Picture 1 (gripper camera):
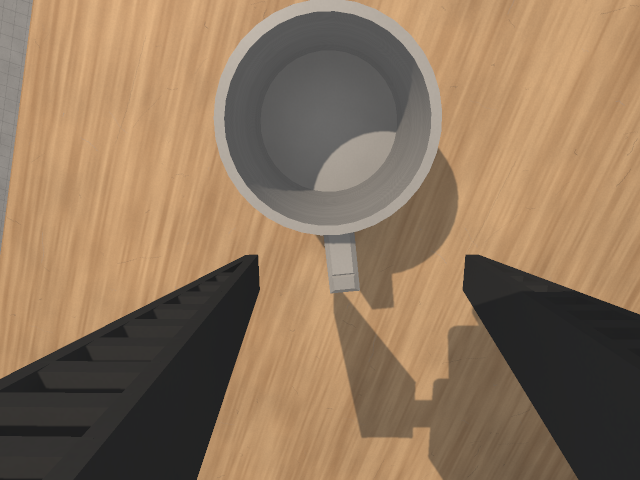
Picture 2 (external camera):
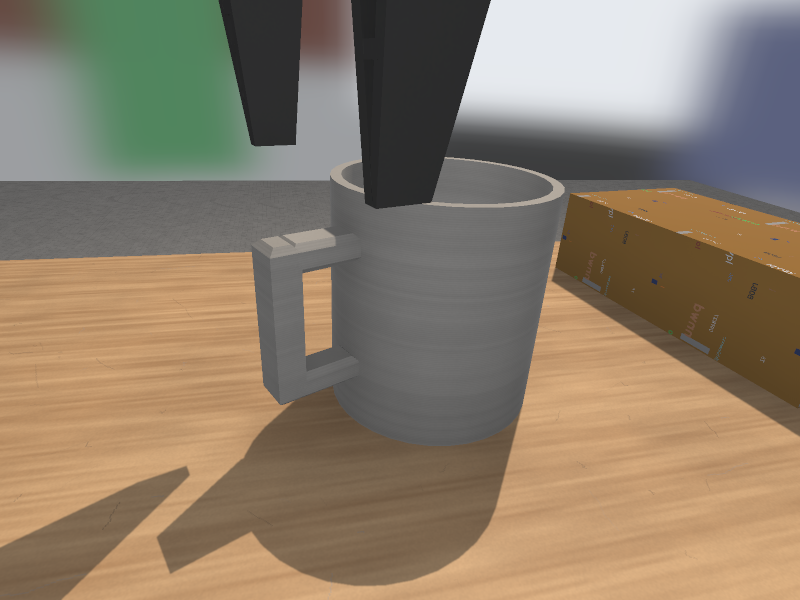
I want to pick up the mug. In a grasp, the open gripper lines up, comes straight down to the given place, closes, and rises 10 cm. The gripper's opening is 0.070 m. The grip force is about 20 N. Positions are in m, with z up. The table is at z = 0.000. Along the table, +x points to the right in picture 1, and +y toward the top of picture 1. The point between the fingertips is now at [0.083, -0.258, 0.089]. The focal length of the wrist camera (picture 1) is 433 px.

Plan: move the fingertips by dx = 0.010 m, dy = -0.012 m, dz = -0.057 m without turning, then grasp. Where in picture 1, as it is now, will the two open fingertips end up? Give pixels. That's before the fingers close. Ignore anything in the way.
[300, 256] and [447, 256]

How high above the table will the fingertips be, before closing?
0.032 m

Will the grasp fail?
No

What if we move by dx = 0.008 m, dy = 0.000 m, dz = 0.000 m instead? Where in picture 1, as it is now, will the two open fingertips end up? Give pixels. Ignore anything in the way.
[282, 272] and [487, 272]

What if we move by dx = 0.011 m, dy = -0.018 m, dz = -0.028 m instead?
[298, 291] and [467, 291]

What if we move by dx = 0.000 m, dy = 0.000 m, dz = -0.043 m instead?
[274, 239] and [434, 239]

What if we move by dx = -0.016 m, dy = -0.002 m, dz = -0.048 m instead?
[240, 240] and [395, 239]
